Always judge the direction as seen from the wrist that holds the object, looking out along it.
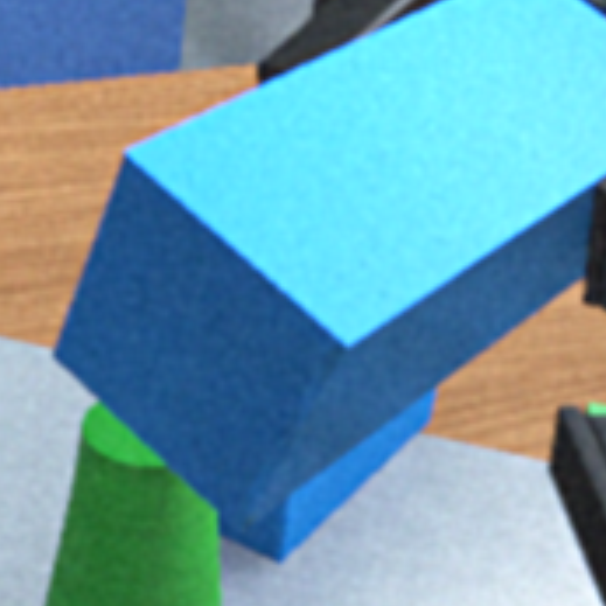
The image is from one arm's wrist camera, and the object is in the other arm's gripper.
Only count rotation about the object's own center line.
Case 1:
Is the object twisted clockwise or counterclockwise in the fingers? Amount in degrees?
Counterclockwise, 19°
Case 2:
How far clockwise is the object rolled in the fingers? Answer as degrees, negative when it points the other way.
-19
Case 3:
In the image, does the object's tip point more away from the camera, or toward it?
Toward
